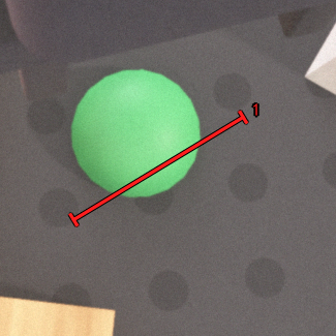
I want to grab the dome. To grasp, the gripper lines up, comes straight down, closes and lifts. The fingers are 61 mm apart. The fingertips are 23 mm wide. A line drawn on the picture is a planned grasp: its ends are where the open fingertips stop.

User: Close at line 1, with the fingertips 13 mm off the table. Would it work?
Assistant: No.
